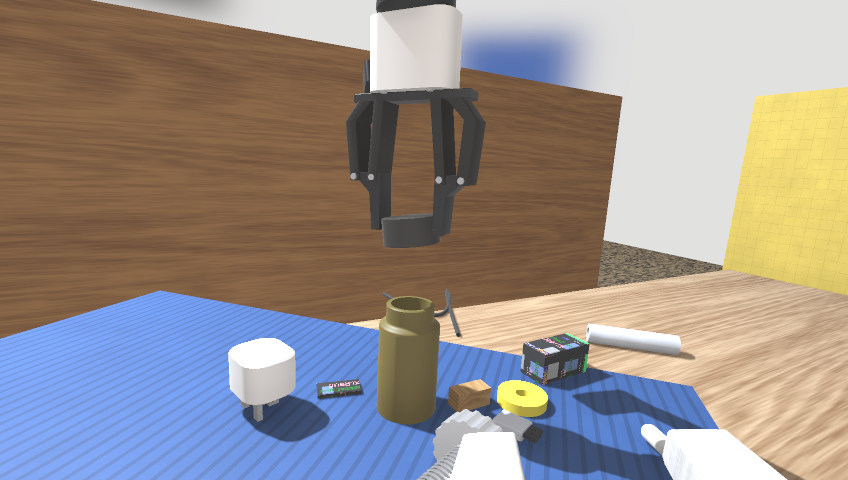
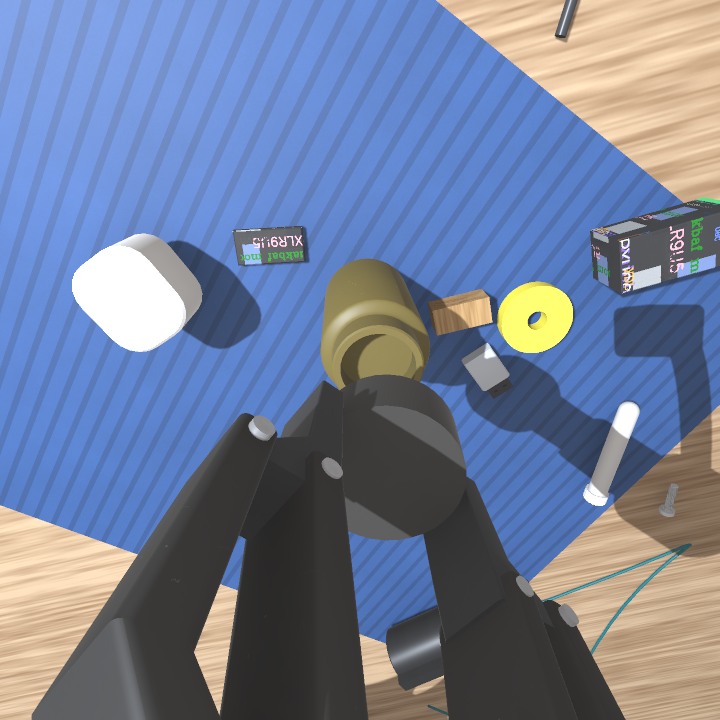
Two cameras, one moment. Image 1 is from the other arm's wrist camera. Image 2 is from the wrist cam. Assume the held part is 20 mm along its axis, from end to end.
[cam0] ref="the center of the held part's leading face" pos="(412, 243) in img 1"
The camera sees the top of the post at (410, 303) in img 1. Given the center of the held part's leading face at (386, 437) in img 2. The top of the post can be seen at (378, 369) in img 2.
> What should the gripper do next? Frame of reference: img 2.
Tilt the held part's rear end 5° right and 5° to the far side, pivoting on its leading end. Move the held part 1.0 mm right. Then slide it straight on.
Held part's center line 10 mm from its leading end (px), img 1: (411, 229)
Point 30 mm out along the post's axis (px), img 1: (412, 264)
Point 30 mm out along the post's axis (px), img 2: (385, 409)
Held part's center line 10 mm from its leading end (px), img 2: (386, 456)
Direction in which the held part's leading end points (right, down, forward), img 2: [0.07, -0.36, 0.93]
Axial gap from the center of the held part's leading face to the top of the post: 46.0 mm
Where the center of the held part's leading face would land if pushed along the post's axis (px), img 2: (375, 368)
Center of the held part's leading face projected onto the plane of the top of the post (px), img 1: (409, 303)
